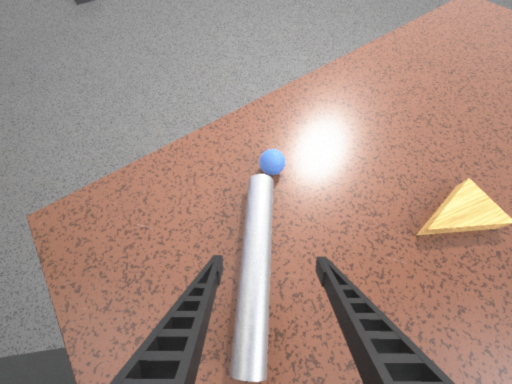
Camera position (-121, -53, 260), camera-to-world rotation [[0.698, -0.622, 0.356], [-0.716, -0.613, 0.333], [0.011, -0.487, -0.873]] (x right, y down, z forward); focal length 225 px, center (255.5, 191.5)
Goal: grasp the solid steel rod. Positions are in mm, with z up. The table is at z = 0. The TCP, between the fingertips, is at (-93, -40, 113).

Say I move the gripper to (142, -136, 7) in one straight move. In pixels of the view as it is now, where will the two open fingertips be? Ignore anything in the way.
(420, 199) and (466, 200)

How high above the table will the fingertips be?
7 mm

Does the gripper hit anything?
Yes
